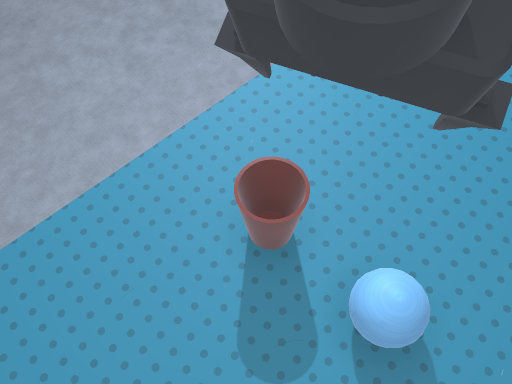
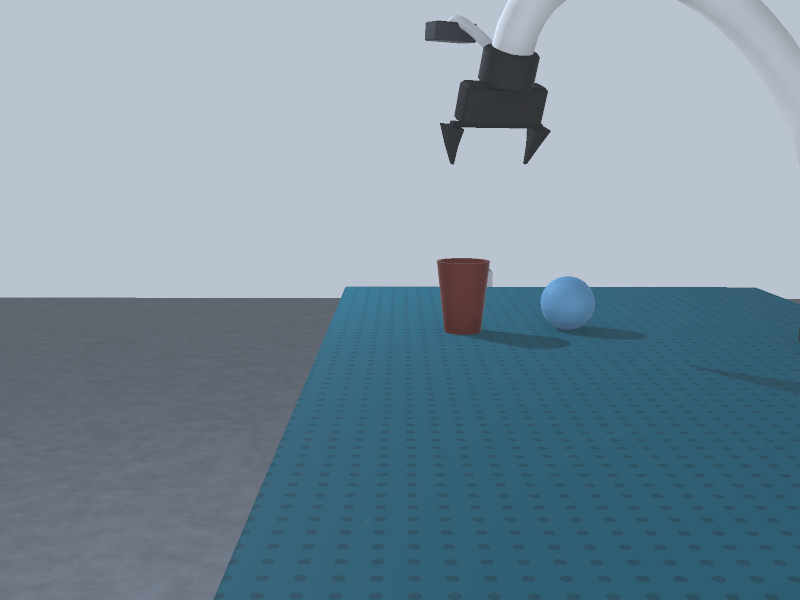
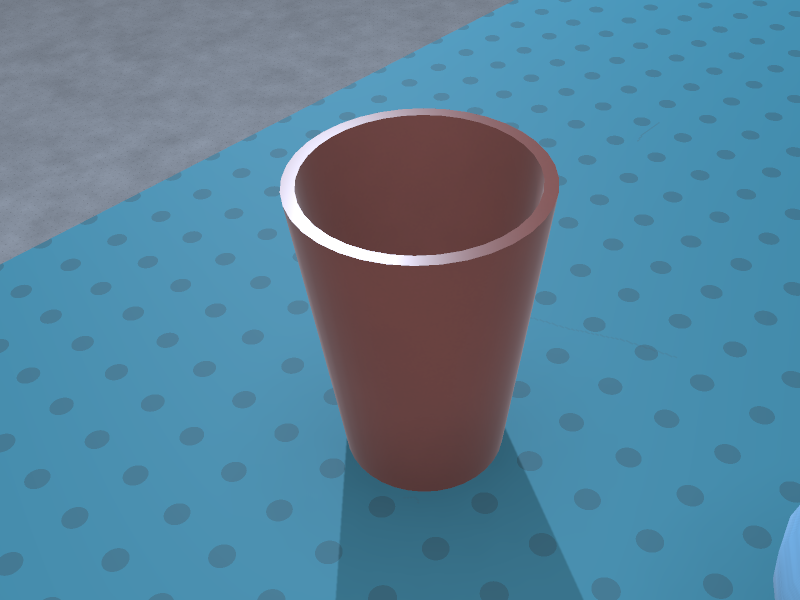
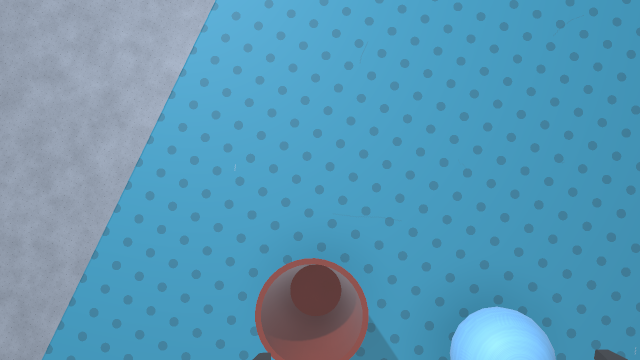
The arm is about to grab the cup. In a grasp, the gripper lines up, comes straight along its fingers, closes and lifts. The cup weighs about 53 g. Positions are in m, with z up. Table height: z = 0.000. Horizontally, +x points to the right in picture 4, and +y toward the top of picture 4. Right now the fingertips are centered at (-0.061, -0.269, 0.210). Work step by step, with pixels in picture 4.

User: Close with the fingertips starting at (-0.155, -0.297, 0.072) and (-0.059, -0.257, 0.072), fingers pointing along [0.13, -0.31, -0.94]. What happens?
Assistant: Open fingertips: (231, 331) and (384, 266)
Their height above the table: 0.072 m
Way in: clear.
The fingers overlap it by 0.019 m from their tips.
Width at the pads: 0.063 m
Once gripped, the pads press on it about 5° from head-on.
Weight: about 53 g
Center of mass: (314, 300)
The pads can hold that.
Answer: It's held firmly, and lifts cleanly.
